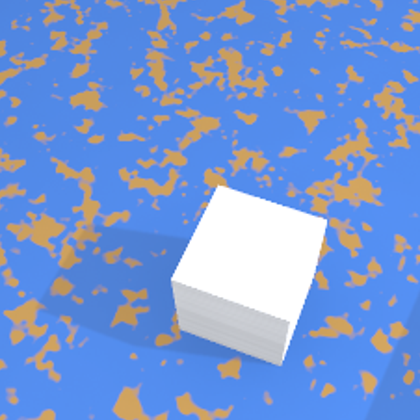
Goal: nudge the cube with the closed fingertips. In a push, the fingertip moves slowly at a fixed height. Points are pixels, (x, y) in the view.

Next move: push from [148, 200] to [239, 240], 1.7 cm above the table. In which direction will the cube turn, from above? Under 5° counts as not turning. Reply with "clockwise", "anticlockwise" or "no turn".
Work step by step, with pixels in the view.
In the view, it goes mostly right.
The center of mass is at [250, 277].
The push's line passes above the center of mass.
Pushing right, above the center of mass, turns it clockwise.
Answer: clockwise
